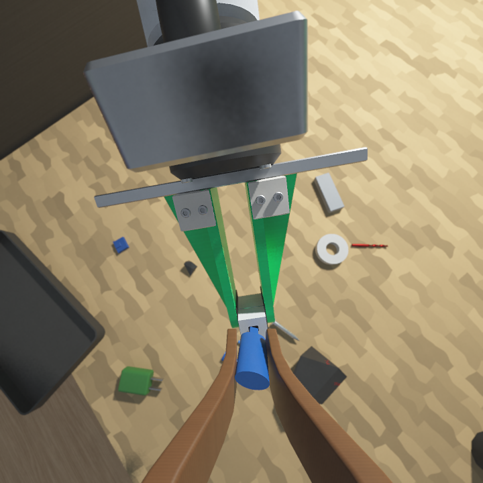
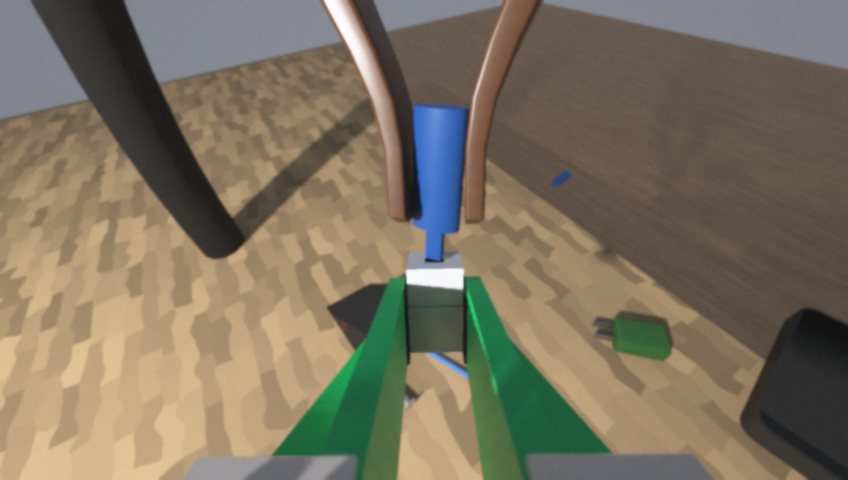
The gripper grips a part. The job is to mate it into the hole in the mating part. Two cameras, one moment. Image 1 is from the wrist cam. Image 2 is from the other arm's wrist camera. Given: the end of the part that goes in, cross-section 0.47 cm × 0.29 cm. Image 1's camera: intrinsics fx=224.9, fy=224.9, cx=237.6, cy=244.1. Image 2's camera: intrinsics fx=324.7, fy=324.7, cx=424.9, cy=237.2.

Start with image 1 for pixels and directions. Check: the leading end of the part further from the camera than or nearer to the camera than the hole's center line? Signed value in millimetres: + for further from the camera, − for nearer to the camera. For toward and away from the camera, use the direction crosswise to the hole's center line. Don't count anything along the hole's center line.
0
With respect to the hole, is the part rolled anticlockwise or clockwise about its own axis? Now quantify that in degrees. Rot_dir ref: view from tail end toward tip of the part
Hard to tell from this view: probably between 43° clockwise and 10° clockwise. A closer look or another angle would help.
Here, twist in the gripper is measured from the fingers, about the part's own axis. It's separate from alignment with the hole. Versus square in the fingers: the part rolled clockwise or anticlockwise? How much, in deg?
Hard to tell from this view: somewhere between 24° clockwise and 9° anticlockwise. A closer look or another angle would help.
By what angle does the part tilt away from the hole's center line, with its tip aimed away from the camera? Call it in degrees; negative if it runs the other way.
11
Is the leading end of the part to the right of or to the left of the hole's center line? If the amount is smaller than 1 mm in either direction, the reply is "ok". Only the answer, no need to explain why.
ok
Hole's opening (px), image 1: x=253, y=329
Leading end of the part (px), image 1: x=253, y=329
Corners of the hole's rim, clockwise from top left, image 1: x=248, y=326, x=257, y=325, x=258, y=331, x=249, y=332
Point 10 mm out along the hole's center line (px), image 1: x=254, y=341
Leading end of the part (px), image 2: x=434, y=256
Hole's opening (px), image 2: x=434, y=259
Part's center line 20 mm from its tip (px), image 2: x=437, y=190
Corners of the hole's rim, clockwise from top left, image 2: x=425, y=257, x=443, y=257, x=443, y=262, x=425, y=262
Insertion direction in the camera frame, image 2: [0.03, 0.95, 0.31]
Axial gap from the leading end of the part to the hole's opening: 1 mm
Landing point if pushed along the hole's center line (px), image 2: x=434, y=260
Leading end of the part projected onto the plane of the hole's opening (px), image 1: x=253, y=328
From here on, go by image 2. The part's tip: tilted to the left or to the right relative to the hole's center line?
Left
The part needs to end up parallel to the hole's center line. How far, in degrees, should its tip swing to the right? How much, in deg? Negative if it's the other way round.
3
